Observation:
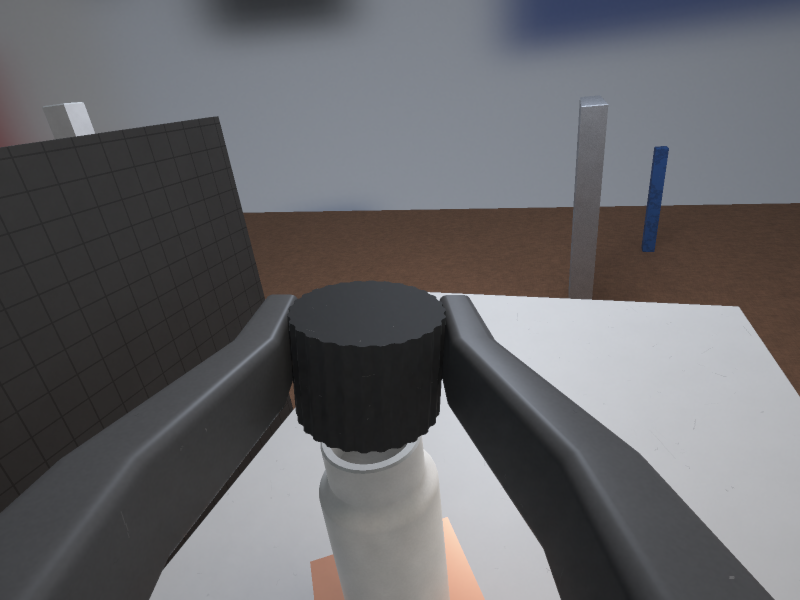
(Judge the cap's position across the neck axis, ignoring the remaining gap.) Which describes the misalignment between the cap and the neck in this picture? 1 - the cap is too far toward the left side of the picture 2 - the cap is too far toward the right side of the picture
2
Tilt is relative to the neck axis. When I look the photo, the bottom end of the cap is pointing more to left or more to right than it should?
left
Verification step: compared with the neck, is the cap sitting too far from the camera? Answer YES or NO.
NO
